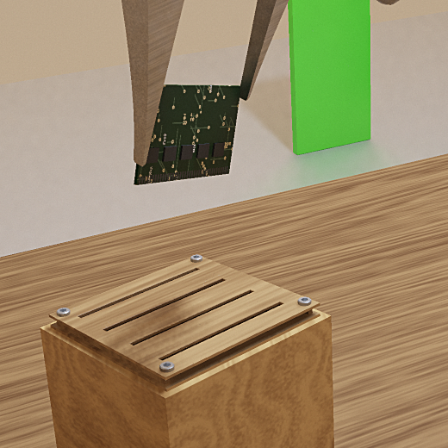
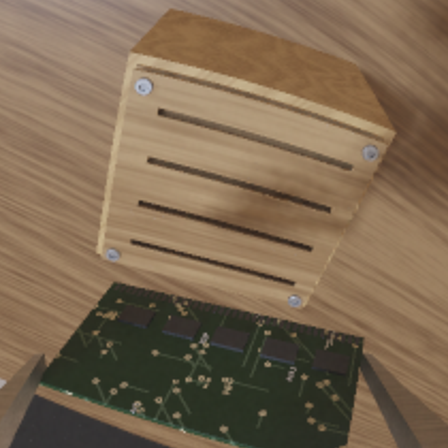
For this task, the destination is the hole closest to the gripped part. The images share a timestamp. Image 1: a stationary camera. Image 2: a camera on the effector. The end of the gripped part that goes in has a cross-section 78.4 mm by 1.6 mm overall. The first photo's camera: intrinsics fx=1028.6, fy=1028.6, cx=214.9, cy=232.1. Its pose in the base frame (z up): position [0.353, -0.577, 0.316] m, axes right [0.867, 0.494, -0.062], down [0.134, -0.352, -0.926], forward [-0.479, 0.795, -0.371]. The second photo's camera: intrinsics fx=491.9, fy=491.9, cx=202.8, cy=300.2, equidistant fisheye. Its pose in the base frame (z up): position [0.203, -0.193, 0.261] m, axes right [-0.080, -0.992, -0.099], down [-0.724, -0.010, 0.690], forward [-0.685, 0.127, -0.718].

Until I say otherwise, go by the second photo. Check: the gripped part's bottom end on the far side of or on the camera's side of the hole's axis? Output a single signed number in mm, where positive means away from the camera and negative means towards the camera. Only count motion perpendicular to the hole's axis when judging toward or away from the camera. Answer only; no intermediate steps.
0
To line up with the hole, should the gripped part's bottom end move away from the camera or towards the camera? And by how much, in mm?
0 mm
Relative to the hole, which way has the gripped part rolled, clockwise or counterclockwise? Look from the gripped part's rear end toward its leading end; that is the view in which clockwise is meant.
Counterclockwise
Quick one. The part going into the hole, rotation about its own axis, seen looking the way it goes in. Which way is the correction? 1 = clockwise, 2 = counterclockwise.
1
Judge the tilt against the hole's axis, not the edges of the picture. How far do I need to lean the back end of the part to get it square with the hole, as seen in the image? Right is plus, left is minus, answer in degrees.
14°
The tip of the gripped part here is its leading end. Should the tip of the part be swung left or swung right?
It should be swung left.
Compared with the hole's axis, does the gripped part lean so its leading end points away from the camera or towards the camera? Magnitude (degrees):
Away, 4 degrees
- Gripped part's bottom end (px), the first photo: (184, 178)
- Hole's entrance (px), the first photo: (194, 316)
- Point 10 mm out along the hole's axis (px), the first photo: (193, 298)
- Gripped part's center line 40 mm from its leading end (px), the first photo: (195, 95)
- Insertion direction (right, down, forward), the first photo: [0.06, 0.93, 0.37]
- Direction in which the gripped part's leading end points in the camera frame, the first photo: [-0.13, 0.97, 0.22]
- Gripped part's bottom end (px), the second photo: (233, 309)
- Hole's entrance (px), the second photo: (242, 184)
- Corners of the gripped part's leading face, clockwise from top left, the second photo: (119, 282), (358, 335), (357, 340), (119, 286)
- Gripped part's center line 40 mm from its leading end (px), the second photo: (184, 412)
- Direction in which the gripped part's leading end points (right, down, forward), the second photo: [0.33, -0.60, 0.73]
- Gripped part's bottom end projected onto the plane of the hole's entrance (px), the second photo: (242, 184)
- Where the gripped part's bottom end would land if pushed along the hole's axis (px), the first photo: (195, 316)
